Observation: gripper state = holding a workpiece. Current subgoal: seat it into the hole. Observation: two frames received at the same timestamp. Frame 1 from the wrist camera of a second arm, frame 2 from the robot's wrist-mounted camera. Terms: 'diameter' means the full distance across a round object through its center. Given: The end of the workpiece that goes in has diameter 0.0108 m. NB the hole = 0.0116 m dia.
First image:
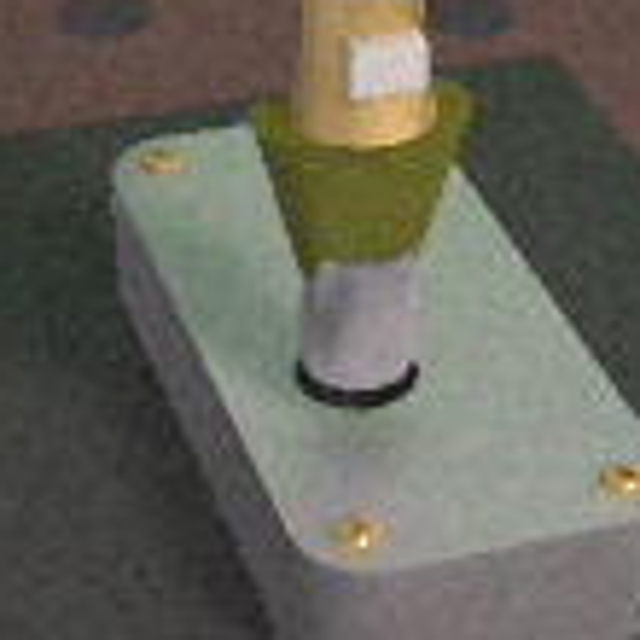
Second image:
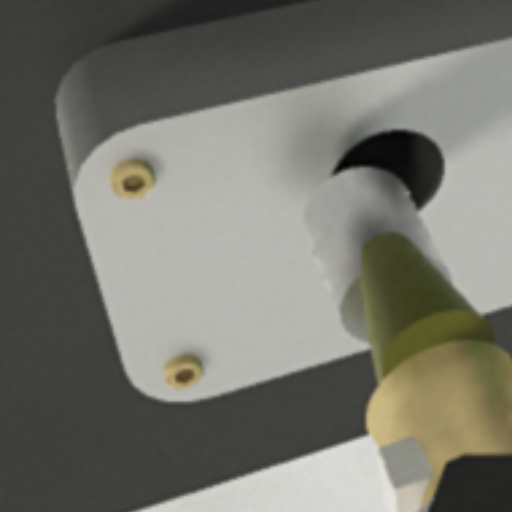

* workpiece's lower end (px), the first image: (356, 358)
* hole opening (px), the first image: (355, 372)
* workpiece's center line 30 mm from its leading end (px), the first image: (362, 82)
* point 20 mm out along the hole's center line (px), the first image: (359, 199)
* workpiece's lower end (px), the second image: (355, 209)
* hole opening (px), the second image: (388, 178)
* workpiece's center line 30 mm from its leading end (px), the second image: (453, 422)
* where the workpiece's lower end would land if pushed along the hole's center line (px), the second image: (341, 178)
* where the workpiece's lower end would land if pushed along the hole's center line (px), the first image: (355, 402)
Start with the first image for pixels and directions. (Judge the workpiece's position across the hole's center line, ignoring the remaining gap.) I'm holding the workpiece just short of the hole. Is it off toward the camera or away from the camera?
It's off toward the camera.
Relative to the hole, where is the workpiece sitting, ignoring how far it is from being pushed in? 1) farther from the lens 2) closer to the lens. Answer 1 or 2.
2
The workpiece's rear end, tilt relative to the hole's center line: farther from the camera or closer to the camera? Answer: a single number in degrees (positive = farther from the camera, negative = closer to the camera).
0
